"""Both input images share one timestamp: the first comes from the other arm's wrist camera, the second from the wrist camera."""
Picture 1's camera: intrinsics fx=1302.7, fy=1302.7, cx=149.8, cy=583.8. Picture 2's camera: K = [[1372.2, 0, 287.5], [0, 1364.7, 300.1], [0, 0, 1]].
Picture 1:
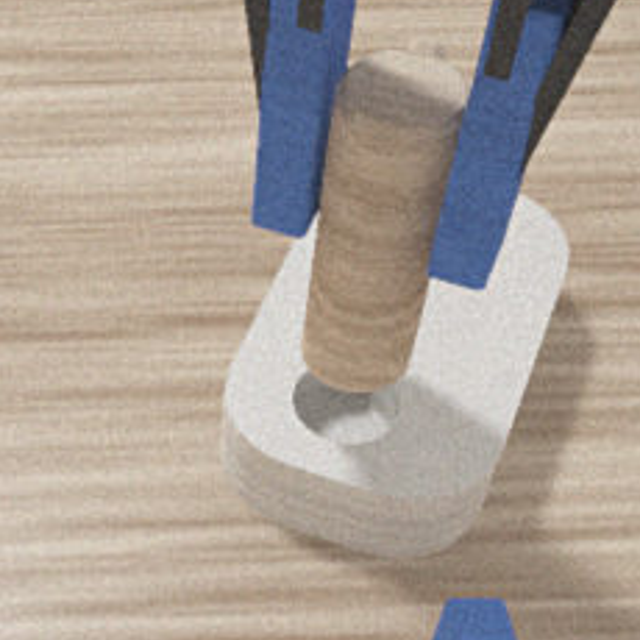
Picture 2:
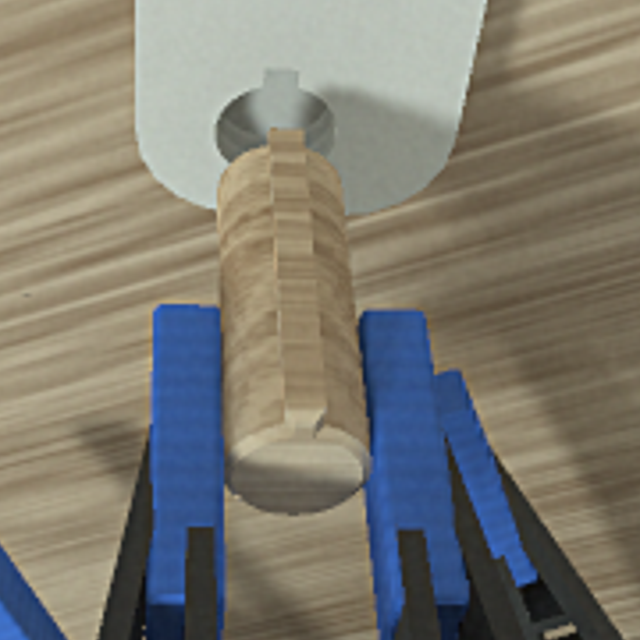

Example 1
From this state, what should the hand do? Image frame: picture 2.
It's lined up and straight, so guide it straight in.
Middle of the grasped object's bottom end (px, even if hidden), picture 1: (355, 354)
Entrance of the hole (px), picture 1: (346, 400)
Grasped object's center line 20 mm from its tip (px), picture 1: (378, 230)
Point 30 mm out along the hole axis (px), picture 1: (380, 222)
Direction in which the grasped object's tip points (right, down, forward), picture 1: [0.01, 0.52, 0.86]
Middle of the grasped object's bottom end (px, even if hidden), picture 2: (279, 186)
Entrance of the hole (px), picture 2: (276, 134)
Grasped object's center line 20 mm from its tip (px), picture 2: (287, 324)
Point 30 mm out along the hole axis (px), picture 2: (288, 334)
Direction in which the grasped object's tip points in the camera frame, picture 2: [-0.05, -0.73, 0.68]
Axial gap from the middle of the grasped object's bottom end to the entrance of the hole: 8.8 mm
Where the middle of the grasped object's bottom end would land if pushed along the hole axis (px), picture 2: (276, 134)
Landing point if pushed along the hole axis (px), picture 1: (346, 400)
